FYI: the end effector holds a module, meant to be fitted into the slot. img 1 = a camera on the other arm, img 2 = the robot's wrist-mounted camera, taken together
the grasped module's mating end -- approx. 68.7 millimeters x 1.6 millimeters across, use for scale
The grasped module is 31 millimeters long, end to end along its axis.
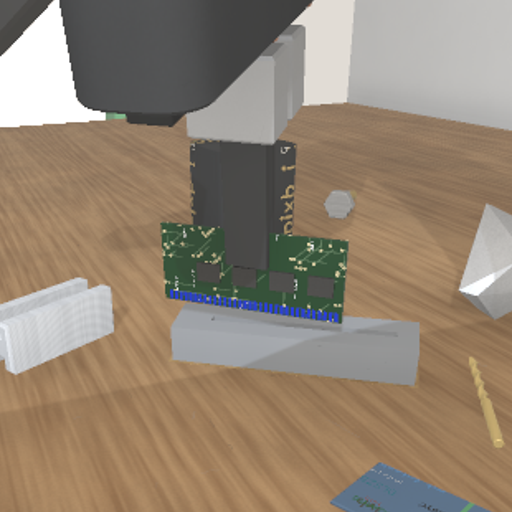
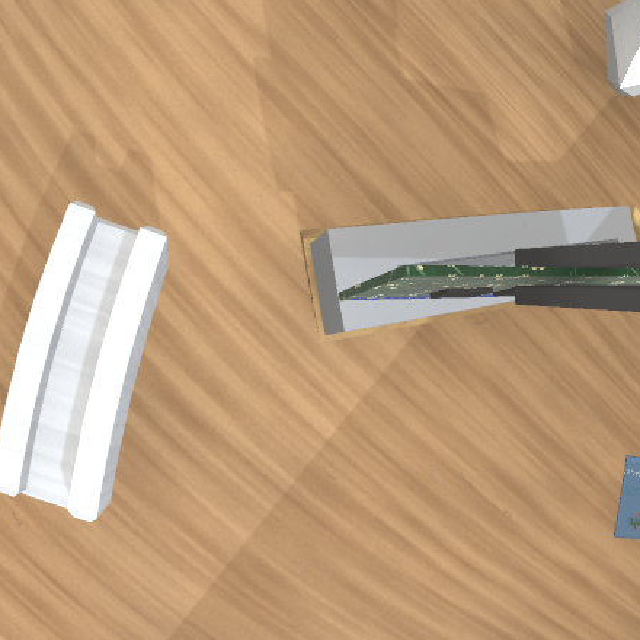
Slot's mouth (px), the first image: (301, 326)
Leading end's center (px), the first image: (249, 309)
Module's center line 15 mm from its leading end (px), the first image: (250, 272)
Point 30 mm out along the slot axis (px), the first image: (305, 253)
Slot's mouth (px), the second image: (525, 256)
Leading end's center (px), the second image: (491, 293)
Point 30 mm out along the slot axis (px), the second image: (609, 230)
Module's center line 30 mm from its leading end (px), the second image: (584, 272)
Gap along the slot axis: 9.5 mm
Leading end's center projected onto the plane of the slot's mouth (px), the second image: (469, 298)
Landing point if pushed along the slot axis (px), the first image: (249, 331)
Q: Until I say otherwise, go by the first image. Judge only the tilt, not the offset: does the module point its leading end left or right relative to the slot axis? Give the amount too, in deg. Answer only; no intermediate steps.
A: 0°
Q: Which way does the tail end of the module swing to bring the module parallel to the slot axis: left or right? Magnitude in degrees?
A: 0°
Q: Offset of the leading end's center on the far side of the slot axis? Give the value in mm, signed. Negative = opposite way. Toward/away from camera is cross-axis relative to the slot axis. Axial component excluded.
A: -5.1
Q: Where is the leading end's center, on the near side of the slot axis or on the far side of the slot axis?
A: Near side
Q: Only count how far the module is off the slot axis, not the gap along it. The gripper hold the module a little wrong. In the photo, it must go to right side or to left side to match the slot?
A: Right side
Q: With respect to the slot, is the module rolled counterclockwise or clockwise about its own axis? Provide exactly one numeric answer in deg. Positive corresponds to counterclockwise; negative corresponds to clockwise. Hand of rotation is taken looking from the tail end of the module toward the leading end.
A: -7
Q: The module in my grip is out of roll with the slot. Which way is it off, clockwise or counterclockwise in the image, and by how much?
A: Clockwise, by 7°.
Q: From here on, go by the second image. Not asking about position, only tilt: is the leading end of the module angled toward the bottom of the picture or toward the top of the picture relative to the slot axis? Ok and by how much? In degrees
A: 0°
